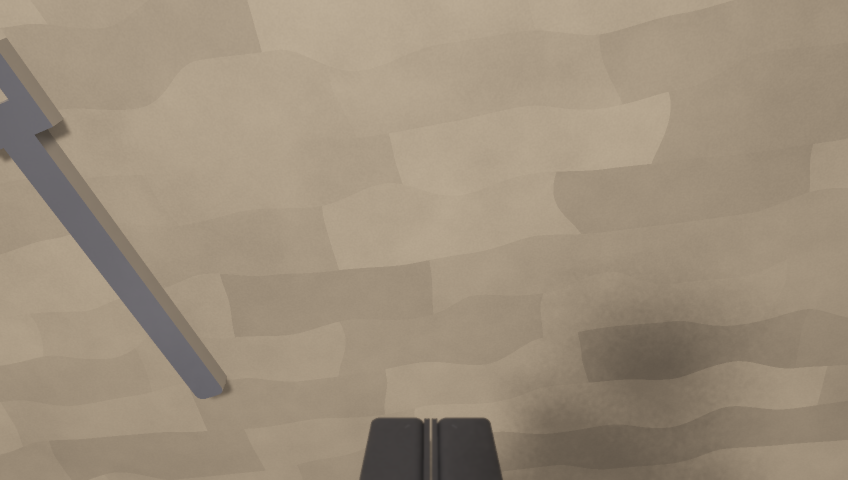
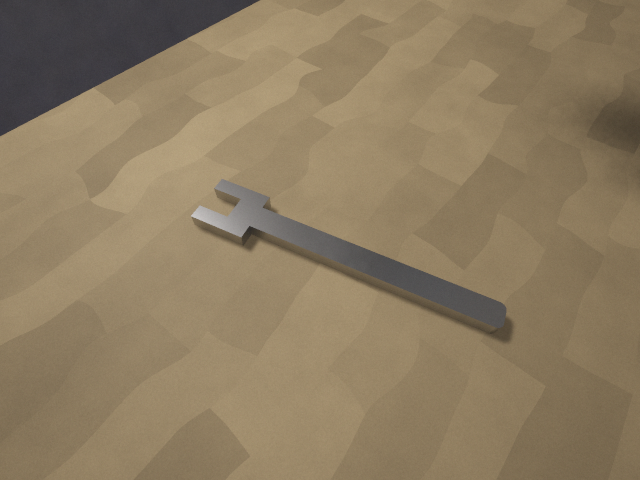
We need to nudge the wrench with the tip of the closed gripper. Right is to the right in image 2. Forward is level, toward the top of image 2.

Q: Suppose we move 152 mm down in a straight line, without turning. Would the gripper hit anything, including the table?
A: Yes.
